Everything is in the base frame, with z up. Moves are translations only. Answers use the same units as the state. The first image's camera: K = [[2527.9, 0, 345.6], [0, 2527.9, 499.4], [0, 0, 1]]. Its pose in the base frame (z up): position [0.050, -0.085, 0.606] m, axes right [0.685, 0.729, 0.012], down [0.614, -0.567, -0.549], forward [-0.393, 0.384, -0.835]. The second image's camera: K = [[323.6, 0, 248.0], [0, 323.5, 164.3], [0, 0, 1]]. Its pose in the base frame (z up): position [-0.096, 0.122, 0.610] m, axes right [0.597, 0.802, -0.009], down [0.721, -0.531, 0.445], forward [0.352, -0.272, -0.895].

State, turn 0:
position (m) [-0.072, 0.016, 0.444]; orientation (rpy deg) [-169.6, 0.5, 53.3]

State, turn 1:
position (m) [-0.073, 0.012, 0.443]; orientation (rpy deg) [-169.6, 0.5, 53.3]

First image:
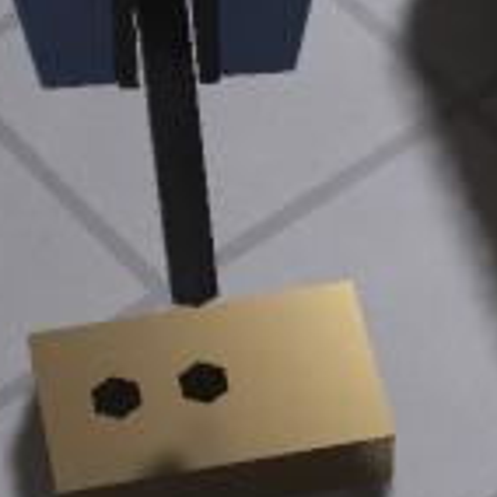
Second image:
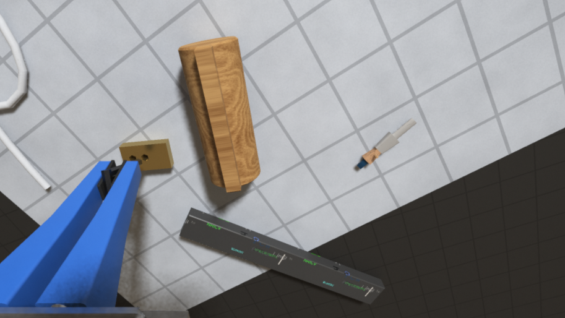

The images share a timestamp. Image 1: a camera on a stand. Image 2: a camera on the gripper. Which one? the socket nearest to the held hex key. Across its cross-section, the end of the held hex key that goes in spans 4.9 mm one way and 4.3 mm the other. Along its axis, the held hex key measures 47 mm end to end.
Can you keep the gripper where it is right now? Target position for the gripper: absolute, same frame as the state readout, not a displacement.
[-0.073, 0.012, 0.443]
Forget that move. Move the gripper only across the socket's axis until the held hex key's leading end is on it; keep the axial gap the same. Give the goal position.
[-0.071, 0.011, 0.443]
